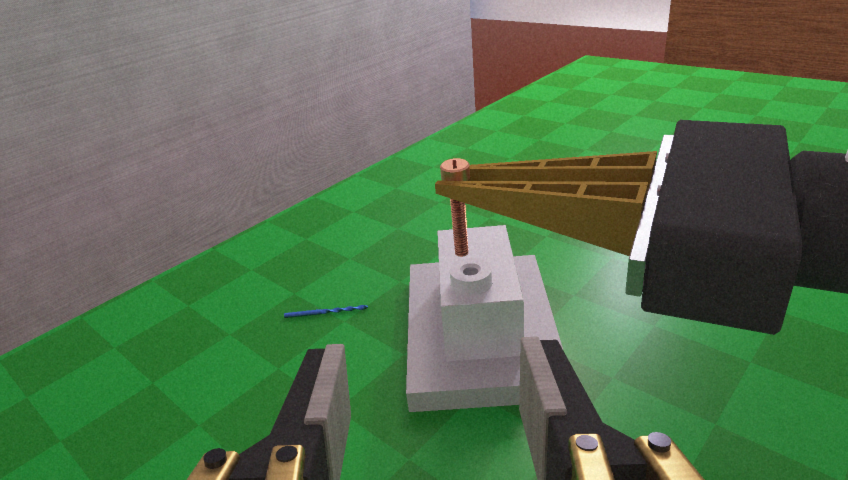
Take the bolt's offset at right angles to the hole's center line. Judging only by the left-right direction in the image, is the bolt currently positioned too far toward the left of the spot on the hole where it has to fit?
Yes
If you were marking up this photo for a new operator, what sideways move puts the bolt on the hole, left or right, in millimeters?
Right, 4 mm
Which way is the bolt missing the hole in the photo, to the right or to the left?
It's missing it to the left.
